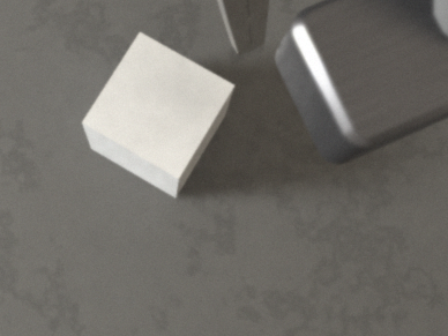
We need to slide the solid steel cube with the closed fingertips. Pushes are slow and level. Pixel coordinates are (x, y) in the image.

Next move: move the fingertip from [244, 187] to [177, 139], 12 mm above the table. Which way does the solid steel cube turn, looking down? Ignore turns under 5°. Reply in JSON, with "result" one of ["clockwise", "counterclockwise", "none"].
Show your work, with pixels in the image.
In the image, it goes mostly left.
The center of mass is at [158, 118]. Projected to the push's height, it's at [158, 125].
The push's line passes through the center of mass.
Pushing left, through the center of mass, slides it with almost no turn.
Answer: {"result": "none"}
